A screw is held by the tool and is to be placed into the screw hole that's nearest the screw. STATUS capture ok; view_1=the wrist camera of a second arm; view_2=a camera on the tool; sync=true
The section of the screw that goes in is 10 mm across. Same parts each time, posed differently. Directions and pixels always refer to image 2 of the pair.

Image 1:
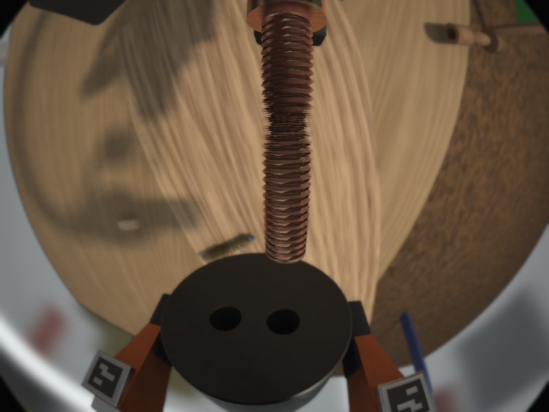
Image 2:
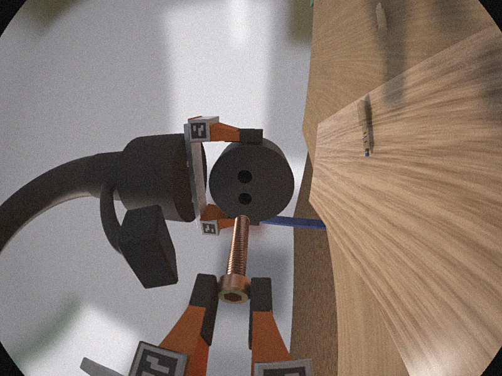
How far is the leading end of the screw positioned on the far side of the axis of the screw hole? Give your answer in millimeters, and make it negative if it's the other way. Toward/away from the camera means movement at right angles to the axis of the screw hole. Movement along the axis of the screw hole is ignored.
0
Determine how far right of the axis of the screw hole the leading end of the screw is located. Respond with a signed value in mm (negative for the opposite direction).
0
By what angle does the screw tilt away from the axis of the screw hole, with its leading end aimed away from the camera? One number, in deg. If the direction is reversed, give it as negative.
0
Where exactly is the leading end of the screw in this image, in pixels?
[242, 220]
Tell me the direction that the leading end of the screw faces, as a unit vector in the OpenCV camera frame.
[0.03, -0.45, 0.89]
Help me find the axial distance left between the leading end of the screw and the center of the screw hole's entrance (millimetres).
29

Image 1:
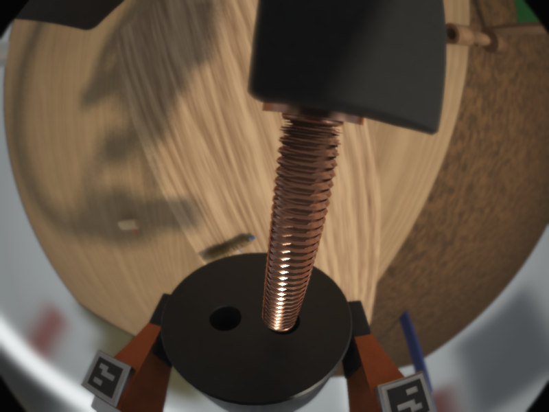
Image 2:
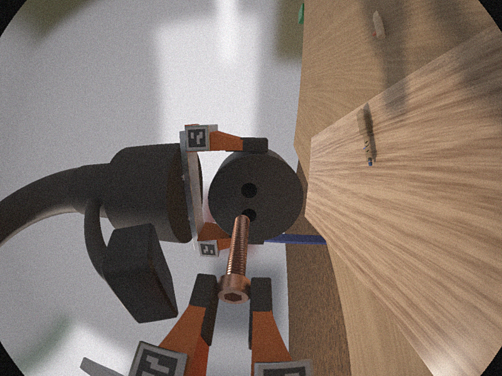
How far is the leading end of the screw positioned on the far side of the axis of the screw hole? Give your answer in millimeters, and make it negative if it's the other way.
-1
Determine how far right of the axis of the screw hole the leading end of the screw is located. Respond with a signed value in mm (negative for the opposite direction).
-5
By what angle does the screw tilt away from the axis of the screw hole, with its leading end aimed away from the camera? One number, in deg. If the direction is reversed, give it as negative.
-6
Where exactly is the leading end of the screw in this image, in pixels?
[242, 220]
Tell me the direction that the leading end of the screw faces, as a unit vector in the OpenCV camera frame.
[0.03, -0.45, 0.89]
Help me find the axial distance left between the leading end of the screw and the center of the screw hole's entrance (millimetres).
9

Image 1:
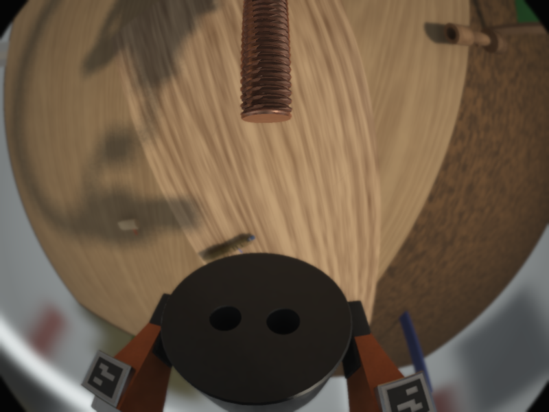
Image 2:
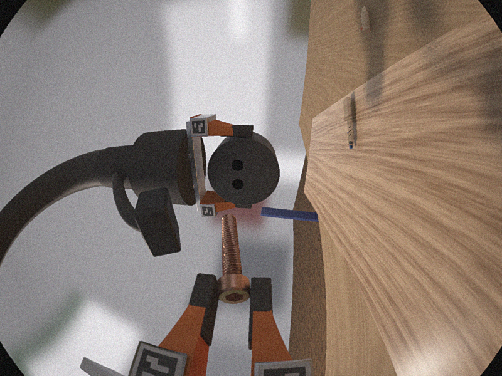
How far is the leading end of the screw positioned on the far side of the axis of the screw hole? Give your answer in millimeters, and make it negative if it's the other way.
-4
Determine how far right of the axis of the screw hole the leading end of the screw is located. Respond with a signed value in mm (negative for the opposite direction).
-1
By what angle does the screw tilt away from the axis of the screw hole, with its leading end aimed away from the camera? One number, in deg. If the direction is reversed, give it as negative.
+3
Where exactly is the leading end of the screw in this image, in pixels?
[228, 219]
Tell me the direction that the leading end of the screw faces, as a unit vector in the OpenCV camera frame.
[-0.14, -0.46, 0.88]
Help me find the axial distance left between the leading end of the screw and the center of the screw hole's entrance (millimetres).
59

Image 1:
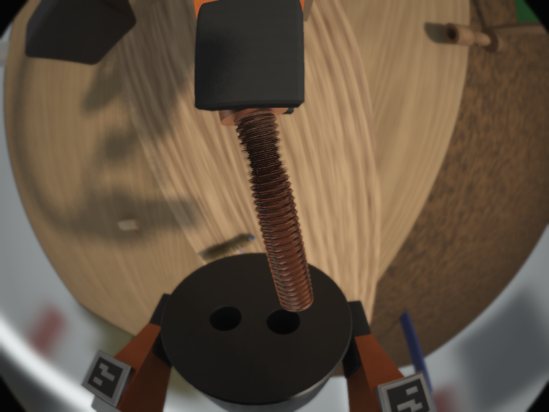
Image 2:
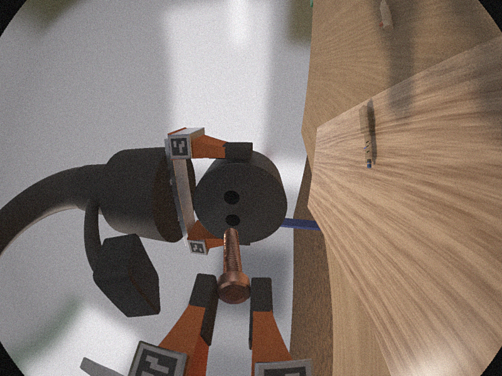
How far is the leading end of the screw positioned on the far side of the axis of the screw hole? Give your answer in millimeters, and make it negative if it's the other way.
+4
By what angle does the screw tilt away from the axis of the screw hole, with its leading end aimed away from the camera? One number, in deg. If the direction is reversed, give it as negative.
+14
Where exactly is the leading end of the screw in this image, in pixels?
[230, 233]
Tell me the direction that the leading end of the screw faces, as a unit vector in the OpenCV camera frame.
[-0.13, -0.24, 0.96]
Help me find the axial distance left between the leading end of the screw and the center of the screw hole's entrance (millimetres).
11
